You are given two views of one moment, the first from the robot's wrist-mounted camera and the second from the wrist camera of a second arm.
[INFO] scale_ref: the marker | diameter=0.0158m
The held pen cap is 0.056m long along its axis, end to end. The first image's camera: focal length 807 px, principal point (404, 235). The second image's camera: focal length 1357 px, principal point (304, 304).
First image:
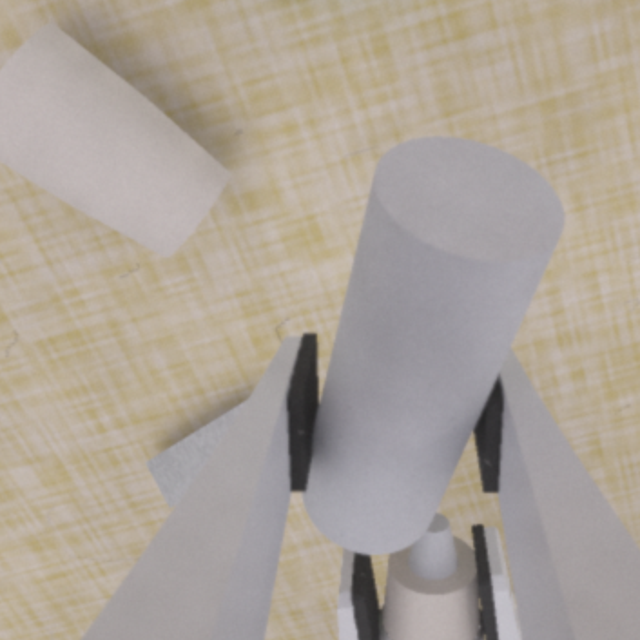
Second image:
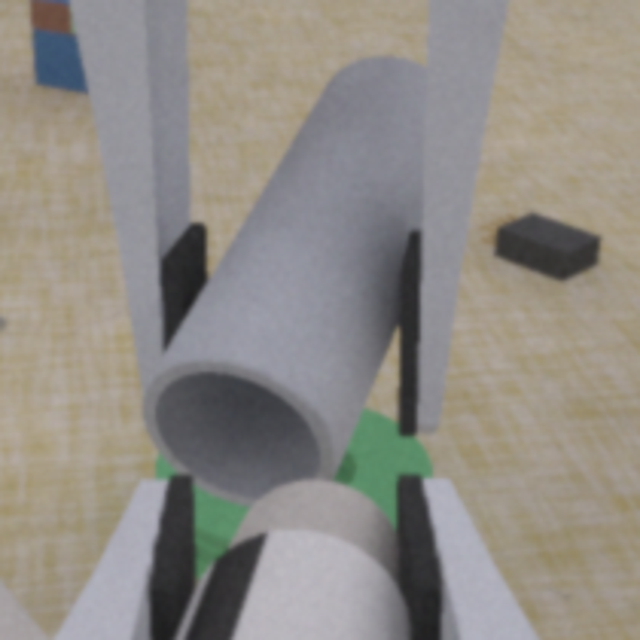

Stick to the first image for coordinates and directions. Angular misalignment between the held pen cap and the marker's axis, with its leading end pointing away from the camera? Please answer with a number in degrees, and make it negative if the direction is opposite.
22
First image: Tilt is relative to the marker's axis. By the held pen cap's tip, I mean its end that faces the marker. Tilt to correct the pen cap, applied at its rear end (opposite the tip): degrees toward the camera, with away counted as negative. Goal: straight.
-22°
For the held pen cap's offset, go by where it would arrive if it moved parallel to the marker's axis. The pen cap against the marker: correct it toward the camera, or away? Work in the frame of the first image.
away
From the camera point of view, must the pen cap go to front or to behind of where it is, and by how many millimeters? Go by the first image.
To behind, 3.5 mm
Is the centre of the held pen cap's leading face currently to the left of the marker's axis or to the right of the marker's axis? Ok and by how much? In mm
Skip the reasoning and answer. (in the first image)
9.8 mm left
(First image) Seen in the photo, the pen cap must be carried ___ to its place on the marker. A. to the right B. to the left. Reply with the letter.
A
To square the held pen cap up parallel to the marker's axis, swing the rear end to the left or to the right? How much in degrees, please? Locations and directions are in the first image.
12° left
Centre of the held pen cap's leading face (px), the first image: (369, 490)
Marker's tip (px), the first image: (434, 522)
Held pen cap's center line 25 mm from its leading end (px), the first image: (405, 384)
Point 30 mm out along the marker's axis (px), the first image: (438, 347)
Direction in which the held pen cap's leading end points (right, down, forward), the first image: [-0.21, 0.74, 0.64]
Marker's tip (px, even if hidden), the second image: (328, 515)
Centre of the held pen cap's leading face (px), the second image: (236, 438)
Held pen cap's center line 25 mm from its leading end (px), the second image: (317, 279)
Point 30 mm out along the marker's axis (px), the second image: (359, 391)
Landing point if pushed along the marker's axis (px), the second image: (220, 475)
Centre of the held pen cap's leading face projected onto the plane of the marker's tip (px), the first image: (369, 536)
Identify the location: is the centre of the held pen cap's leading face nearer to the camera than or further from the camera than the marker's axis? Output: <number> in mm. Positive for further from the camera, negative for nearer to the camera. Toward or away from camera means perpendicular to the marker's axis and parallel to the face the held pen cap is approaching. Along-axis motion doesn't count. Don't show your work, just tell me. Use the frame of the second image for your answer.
-0.3
